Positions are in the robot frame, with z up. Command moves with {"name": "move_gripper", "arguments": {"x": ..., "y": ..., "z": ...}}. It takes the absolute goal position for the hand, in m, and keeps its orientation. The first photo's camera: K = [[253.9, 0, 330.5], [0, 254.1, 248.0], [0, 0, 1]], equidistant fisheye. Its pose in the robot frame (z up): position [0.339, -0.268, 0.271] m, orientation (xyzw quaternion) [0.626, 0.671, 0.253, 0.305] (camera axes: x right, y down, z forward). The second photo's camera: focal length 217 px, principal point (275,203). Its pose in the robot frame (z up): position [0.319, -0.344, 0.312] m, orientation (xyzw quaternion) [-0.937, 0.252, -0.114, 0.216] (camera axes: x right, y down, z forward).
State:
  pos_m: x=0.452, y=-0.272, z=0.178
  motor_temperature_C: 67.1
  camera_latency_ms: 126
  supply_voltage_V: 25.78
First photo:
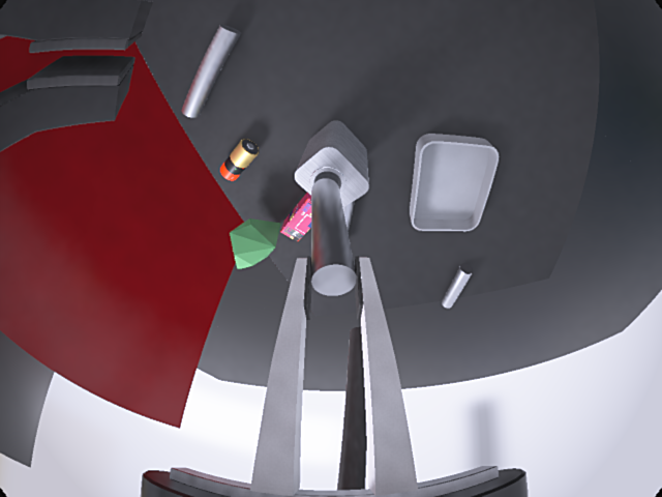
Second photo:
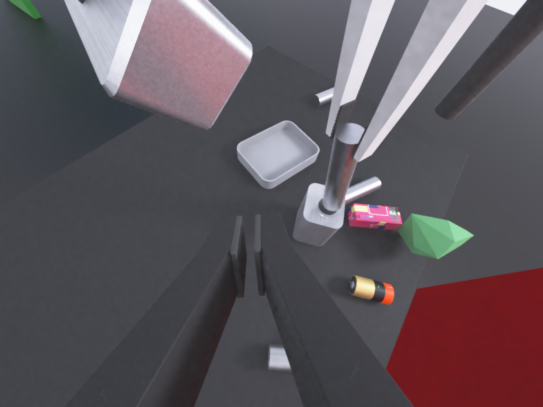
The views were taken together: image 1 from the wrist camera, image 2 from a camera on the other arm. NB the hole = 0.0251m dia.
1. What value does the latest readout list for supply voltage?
25.78 V

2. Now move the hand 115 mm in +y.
{"name": "move_gripper", "arguments": {"x": 0.452, "y": -0.157, "z": 0.178}}
